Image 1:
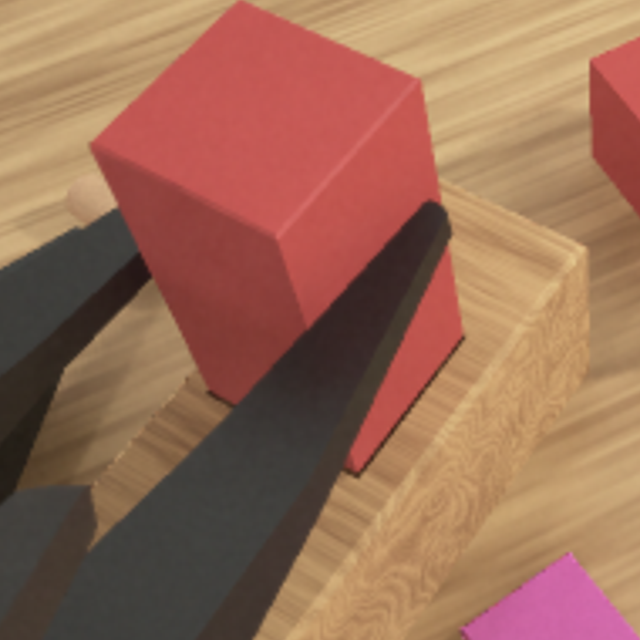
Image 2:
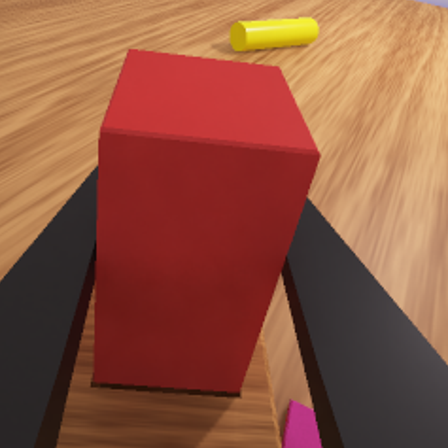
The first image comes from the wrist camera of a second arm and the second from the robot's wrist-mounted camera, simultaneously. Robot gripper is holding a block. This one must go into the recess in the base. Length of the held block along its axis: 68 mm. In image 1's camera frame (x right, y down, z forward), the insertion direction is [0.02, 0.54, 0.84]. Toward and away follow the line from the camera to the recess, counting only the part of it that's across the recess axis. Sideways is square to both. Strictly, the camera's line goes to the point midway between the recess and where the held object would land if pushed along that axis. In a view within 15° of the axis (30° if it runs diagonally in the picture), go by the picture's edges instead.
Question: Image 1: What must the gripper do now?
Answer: It's lined up and straight, so slide it straight in.
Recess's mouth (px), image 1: (337, 364)
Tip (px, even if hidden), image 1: (337, 363)
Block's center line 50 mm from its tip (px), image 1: (282, 189)
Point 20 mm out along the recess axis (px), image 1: (317, 303)
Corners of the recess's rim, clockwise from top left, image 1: (319, 260), (467, 336), (358, 480), (204, 393)
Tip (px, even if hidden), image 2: (170, 321)
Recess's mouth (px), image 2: (169, 322)
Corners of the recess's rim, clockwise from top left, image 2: (114, 263), (229, 274), (241, 398), (90, 387)
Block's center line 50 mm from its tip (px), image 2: (195, 168)
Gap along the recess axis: 0 mm
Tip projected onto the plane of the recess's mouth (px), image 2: (169, 322)
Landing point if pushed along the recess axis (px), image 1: (338, 363)
